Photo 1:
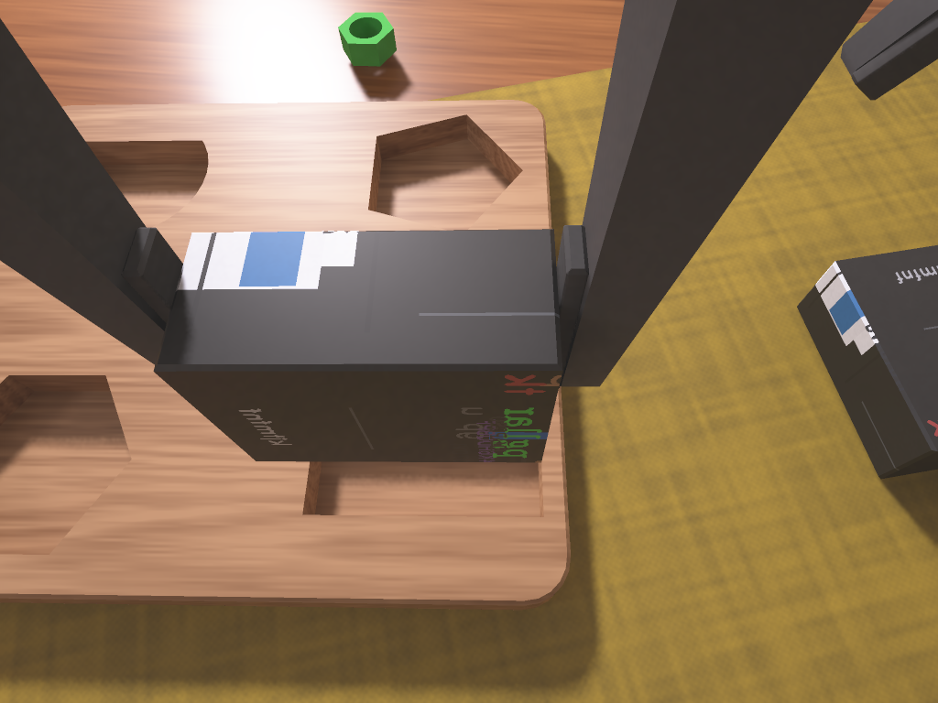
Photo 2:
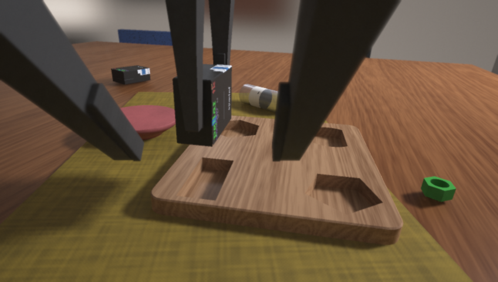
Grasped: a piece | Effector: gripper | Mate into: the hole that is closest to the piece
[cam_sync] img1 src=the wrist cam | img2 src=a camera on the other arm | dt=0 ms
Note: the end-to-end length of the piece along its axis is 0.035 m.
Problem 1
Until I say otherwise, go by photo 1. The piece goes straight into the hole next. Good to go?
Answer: Yes. It's lined up and straight, so push it straight in.
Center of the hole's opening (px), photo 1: [425, 461]
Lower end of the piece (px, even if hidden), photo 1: [401, 406]
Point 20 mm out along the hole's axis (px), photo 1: [415, 428]
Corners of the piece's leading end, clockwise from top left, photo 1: [279, 358], [533, 357], [537, 460], [261, 458]
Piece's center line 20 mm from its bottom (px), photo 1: [383, 352]
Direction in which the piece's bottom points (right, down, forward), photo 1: [0.04, 0.46, 0.89]
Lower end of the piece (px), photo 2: [207, 130]
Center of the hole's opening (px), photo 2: [208, 176]
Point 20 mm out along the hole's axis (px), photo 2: [207, 147]
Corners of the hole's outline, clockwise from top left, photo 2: [202, 157], [233, 160], [215, 200], [175, 195]
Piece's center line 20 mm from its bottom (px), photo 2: [206, 97]
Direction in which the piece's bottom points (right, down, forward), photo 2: [-0.03, 0.92, 0.40]
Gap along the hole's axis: 31.1 mm
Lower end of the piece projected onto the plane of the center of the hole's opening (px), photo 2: [208, 175]
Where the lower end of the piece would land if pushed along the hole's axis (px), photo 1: [420, 461]
